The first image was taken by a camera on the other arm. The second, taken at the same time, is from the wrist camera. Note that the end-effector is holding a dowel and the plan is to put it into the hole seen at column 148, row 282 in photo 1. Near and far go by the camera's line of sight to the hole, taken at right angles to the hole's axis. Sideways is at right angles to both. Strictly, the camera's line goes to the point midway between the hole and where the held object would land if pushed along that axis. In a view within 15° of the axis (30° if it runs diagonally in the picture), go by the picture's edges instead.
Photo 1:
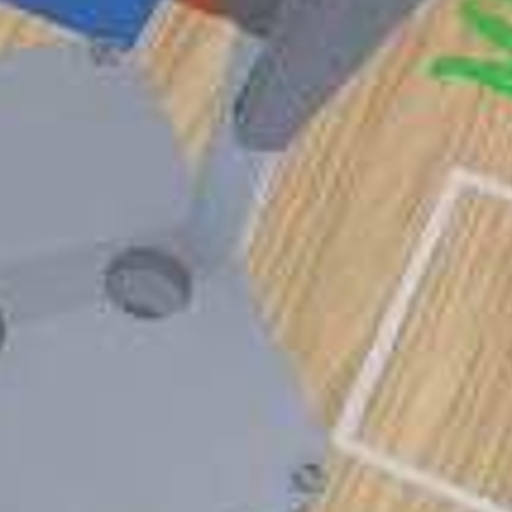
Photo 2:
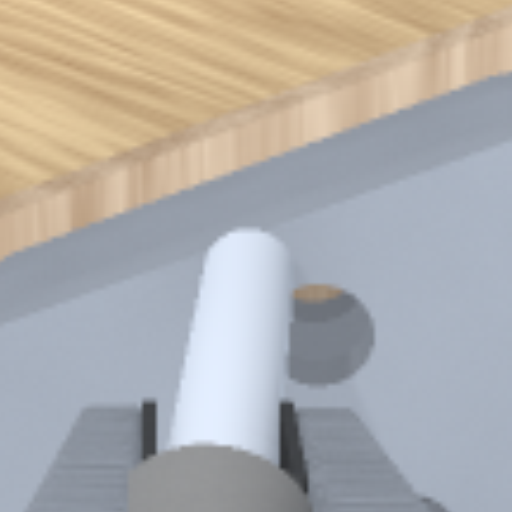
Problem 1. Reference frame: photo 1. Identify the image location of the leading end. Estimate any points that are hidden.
[214, 238]

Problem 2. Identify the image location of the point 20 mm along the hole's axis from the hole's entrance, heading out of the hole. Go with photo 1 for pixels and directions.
[169, 215]

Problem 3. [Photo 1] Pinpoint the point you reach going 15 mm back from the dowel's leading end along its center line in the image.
[230, 183]

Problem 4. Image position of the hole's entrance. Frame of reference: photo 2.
[318, 335]

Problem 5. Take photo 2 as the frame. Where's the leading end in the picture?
[250, 264]

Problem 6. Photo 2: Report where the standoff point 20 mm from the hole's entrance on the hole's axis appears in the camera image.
[323, 412]

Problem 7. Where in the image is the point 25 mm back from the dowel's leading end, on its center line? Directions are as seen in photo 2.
[236, 361]

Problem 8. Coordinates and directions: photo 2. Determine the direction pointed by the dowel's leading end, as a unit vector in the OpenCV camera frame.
[0.10, -0.32, 0.94]

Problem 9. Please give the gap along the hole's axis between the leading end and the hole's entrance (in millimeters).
1.9

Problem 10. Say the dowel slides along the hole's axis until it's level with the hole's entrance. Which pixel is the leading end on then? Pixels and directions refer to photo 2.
[250, 258]

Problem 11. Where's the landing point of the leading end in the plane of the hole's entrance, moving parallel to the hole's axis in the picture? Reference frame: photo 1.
[212, 244]

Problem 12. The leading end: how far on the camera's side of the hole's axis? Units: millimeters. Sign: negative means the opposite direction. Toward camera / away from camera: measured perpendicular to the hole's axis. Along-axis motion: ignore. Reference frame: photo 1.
-11.7

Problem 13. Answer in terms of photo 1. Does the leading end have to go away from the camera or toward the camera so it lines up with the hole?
Toward

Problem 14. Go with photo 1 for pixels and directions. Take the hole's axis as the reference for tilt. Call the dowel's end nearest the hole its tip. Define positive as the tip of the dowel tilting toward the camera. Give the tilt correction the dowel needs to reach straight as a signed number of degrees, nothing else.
-2.4

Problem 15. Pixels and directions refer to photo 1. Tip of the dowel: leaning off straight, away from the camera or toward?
Toward

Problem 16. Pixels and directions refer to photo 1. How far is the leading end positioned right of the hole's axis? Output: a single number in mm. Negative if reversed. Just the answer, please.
+8.2

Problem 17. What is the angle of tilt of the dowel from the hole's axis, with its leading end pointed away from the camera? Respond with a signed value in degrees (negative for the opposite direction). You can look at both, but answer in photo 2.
-1.4

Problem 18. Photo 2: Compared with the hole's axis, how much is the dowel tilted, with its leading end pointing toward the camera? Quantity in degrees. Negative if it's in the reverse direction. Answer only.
+1.4
